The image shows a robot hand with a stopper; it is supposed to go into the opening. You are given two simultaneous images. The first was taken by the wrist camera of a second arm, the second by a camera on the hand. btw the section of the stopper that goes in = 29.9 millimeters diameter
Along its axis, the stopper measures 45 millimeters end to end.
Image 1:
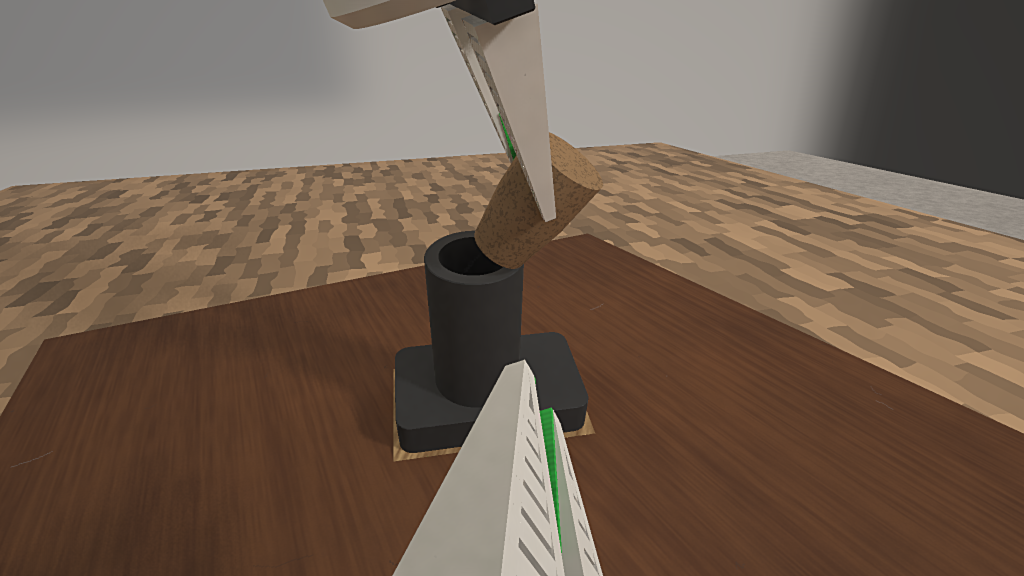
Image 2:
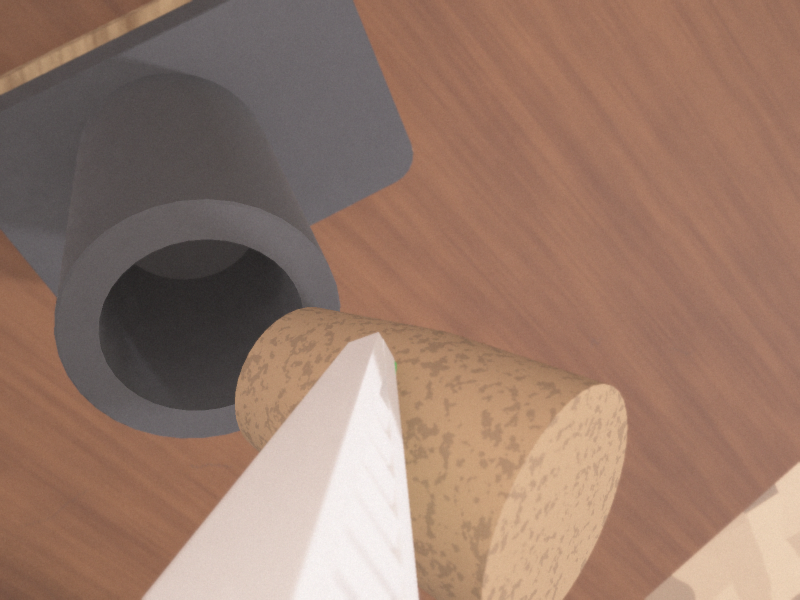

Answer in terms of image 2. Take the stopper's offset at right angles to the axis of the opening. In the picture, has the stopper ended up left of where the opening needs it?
No
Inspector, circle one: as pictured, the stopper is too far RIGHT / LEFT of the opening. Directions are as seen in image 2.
Right
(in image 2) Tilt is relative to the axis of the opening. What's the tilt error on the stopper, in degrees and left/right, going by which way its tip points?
32° left
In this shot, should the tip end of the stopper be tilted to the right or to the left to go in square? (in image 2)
It should be tilted to the right.
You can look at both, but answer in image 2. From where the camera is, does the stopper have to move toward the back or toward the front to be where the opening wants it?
front
